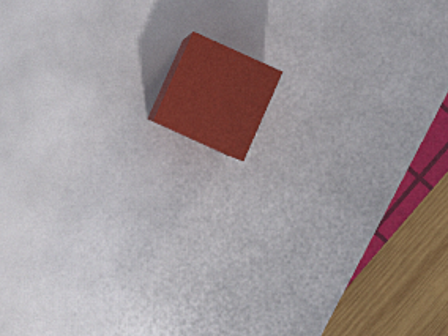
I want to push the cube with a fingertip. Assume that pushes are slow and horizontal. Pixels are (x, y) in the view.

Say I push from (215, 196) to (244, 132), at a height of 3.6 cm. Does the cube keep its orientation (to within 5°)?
No.
